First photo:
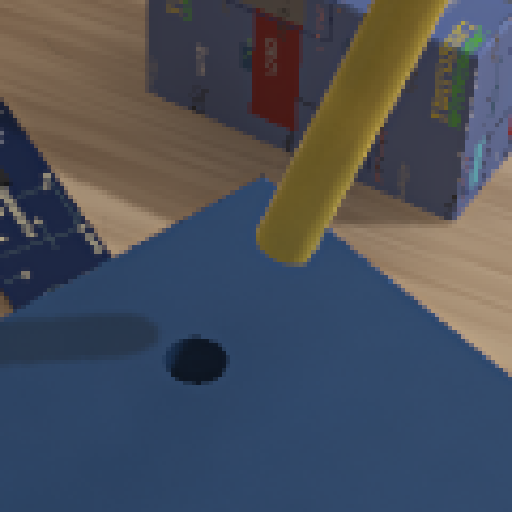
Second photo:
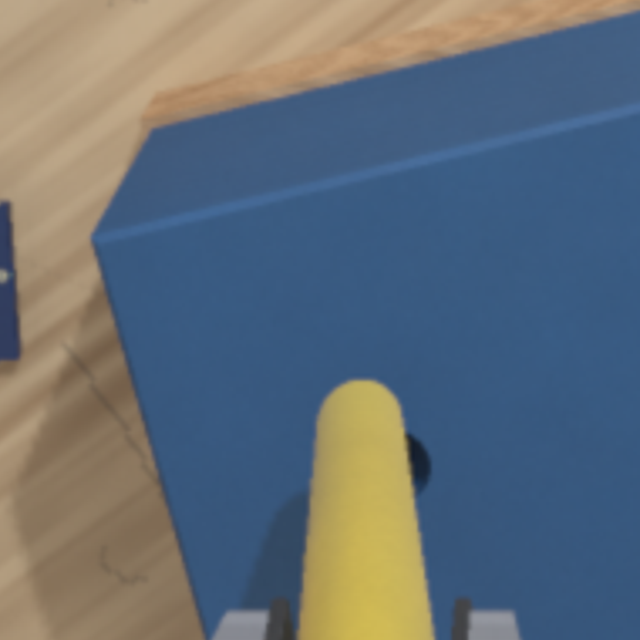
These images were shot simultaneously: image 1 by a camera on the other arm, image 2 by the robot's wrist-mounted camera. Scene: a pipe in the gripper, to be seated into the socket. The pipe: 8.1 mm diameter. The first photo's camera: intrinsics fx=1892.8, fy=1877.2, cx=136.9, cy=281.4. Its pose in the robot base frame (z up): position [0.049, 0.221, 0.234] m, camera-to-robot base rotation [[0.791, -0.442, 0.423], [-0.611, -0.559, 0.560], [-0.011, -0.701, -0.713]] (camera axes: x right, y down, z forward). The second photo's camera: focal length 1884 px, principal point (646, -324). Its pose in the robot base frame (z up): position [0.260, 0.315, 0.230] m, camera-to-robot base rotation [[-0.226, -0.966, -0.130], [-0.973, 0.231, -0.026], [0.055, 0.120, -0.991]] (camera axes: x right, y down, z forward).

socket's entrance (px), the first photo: (196, 360)
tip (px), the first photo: (283, 243)
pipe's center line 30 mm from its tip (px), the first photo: (373, 72)
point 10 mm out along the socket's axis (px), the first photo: (197, 310)
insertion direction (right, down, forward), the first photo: [0.01, 0.70, 0.71]
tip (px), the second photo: (359, 424)
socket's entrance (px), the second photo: (389, 468)
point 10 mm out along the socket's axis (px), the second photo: (381, 522)
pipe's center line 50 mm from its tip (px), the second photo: (363, 557)
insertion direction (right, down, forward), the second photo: [-0.06, -0.12, 0.99]
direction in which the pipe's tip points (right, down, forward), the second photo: [-0.15, 0.20, 0.97]
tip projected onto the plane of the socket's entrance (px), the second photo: (374, 347)
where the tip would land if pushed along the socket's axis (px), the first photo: (278, 323)
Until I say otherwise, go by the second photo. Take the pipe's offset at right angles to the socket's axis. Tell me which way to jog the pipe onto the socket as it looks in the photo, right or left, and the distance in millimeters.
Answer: Right, 3.7 millimeters
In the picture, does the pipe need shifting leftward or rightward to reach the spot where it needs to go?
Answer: It needs shifting rightward.
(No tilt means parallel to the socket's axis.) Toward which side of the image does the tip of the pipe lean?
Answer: Left
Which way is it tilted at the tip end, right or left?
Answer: left
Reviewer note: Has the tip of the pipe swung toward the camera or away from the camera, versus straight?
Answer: The tip has swung 19° away from the camera.
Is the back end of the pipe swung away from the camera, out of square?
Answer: No
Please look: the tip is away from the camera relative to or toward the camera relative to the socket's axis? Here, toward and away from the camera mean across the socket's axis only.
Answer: toward
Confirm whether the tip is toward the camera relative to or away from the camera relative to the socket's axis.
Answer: toward
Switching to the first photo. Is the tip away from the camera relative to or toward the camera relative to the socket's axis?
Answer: away
